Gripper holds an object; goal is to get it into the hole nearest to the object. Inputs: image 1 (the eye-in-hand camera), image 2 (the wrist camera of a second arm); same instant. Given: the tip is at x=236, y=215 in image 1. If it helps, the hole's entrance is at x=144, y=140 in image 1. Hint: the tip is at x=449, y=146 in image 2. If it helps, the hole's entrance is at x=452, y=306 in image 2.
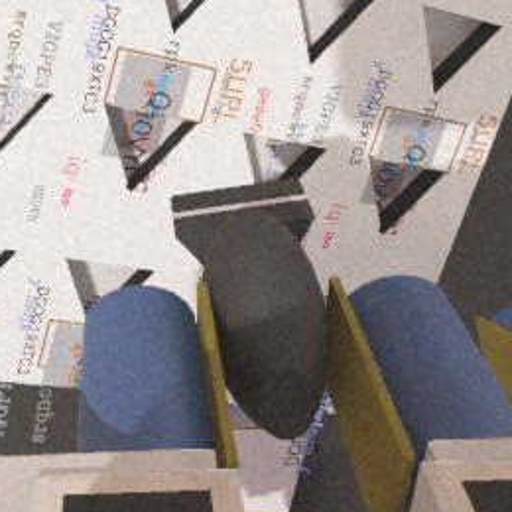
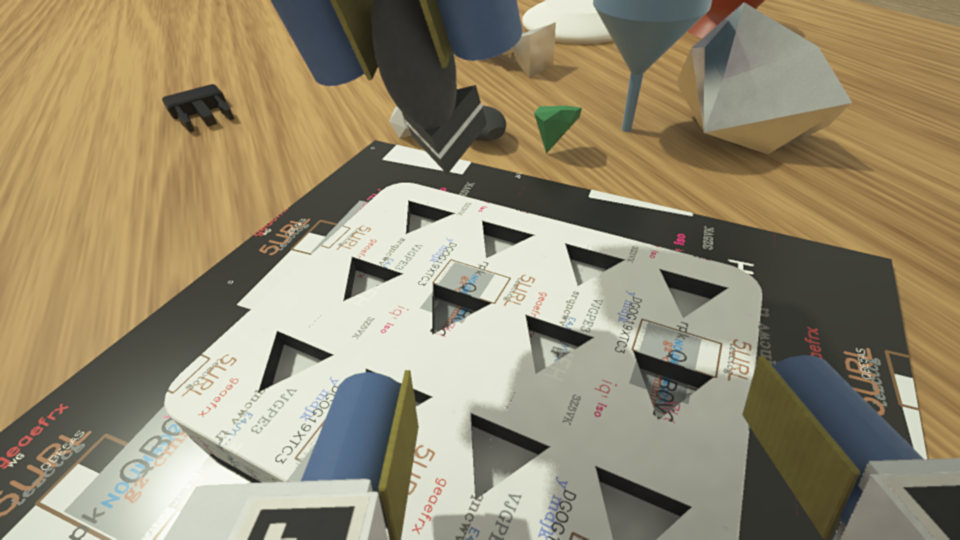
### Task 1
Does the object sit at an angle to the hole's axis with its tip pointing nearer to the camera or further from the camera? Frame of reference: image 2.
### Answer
further
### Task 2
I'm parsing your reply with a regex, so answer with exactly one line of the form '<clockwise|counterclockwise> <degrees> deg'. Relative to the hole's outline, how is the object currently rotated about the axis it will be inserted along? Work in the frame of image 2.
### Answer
counterclockwise 25 deg
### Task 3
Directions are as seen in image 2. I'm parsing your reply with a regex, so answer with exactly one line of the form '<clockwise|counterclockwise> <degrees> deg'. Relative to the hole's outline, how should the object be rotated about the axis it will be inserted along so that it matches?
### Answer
clockwise 25 deg
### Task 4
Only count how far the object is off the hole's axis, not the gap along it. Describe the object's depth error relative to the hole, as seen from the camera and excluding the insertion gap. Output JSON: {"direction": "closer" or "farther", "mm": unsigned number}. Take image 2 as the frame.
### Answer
{"direction": "farther", "mm": 3.7}
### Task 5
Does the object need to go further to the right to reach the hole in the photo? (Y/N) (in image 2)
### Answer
N
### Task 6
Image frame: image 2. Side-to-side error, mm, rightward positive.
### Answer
3.5 mm
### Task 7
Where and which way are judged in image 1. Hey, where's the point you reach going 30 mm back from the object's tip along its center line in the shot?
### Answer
x=276, y=363
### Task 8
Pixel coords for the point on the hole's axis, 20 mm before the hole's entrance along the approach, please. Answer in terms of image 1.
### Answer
x=168, y=173
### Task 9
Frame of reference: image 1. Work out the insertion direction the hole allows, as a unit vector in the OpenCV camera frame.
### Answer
[-0.19, -0.30, 0.93]
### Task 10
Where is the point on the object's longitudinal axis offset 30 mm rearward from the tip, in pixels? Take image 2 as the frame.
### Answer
x=402, y=19
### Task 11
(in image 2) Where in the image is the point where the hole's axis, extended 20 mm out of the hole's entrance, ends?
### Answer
x=446, y=257
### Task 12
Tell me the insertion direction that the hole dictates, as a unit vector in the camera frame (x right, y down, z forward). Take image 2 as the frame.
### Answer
[0.03, 0.72, 0.69]
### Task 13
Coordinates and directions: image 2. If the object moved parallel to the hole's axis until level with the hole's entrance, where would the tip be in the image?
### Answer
x=462, y=296
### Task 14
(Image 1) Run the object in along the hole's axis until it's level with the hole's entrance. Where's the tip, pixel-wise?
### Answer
x=154, y=119
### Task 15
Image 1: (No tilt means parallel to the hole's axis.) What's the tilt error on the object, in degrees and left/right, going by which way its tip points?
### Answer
10° right
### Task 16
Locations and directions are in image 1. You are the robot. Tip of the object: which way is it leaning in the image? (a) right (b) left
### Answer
a
